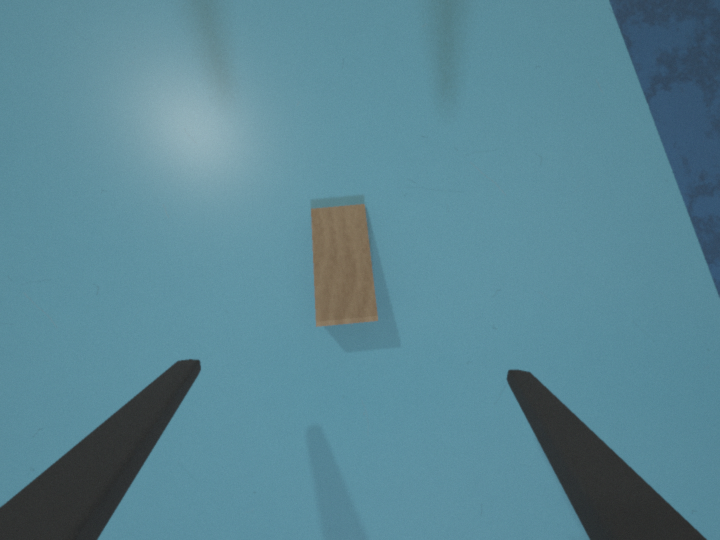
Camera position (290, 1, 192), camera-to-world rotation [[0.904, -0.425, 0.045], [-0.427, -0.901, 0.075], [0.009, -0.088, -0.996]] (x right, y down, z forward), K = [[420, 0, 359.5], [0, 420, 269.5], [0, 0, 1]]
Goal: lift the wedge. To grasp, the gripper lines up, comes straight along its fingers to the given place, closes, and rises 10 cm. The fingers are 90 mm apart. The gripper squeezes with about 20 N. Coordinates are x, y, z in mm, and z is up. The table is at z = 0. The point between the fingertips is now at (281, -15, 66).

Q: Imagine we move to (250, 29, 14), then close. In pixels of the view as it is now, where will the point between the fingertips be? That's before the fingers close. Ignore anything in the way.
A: (242, 286)

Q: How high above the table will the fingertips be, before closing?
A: 14 mm

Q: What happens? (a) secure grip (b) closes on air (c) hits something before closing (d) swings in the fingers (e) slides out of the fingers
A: c

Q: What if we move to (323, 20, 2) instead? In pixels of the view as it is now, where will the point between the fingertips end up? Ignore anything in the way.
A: (404, 238)

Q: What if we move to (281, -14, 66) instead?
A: (352, 366)

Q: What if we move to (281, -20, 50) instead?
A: (360, 375)

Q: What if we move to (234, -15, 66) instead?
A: (206, 441)

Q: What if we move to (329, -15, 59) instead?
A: (491, 300)

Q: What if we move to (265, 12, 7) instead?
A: (293, 308)
